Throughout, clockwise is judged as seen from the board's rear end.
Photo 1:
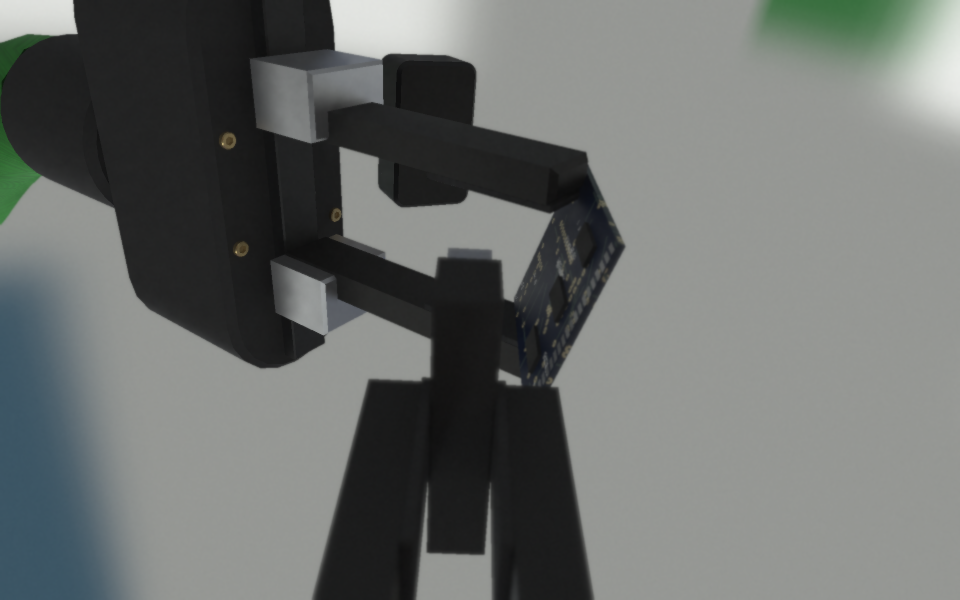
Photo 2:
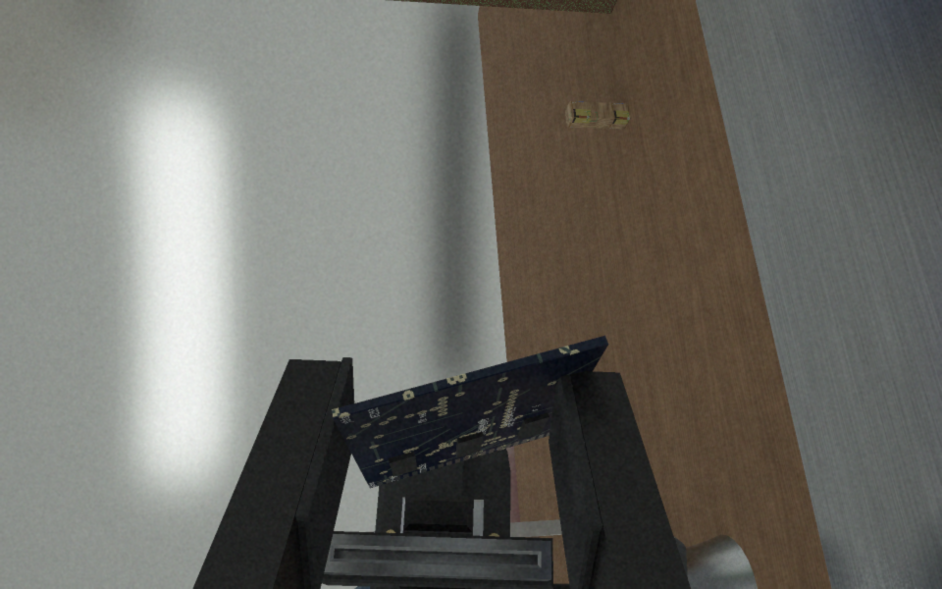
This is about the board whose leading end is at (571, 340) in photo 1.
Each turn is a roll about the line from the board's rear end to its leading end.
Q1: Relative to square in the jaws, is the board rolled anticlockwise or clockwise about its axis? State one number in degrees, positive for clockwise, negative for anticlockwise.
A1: -18

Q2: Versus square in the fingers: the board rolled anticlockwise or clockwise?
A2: anticlockwise
